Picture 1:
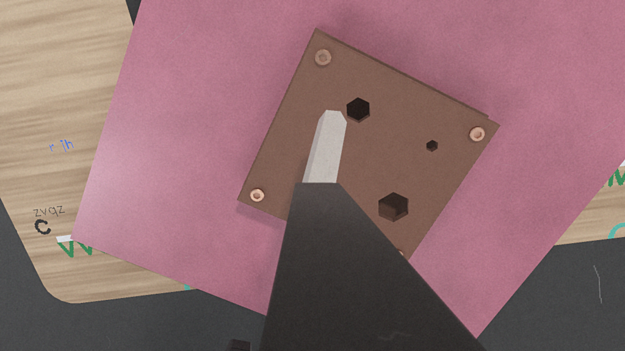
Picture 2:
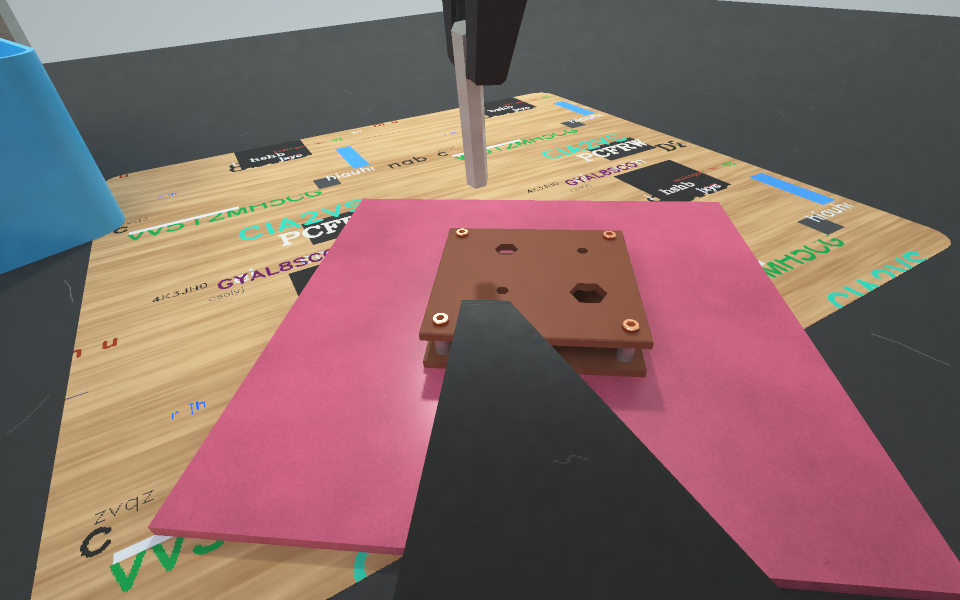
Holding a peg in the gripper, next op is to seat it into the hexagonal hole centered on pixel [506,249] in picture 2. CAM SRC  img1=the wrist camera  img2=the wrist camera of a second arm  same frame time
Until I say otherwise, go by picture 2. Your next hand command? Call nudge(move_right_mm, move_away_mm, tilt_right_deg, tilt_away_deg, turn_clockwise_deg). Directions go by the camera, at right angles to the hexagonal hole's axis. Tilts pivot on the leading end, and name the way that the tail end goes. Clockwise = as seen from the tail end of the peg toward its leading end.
nudge(9.3, -0.7, 1, 20, 23)
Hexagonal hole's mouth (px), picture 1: x=358, y=110
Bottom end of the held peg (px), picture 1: x=332, y=120
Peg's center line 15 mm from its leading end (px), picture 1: x=324, y=157
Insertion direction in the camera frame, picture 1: [0.03, -0.40, 0.92]
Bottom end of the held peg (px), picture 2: x=477, y=181
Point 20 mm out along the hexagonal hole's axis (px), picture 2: x=506, y=197
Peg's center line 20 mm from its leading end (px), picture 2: x=473, y=129
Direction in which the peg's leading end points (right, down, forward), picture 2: [0.05, 0.54, 0.84]
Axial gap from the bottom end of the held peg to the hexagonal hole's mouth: 25.7 mm
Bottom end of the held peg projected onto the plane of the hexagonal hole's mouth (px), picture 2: x=480, y=248
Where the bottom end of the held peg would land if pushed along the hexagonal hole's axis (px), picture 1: x=331, y=97
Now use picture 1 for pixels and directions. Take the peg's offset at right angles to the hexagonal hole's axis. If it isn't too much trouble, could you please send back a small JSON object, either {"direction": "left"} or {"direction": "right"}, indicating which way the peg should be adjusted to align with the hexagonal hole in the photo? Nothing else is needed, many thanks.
{"direction": "right"}
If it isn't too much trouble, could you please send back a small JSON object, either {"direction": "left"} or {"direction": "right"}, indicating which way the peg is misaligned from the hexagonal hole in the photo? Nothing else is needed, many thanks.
{"direction": "left"}
